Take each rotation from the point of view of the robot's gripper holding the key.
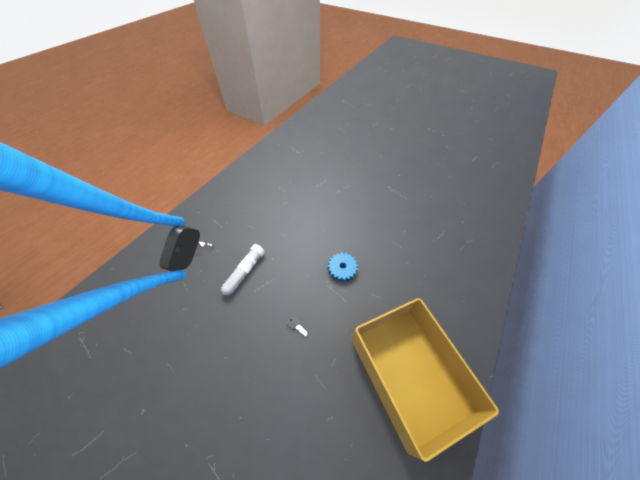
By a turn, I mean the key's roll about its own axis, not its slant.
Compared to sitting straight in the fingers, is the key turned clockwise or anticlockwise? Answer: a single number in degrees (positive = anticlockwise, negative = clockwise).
-19.4
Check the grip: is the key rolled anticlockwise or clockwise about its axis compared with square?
clockwise
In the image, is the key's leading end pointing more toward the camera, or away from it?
away
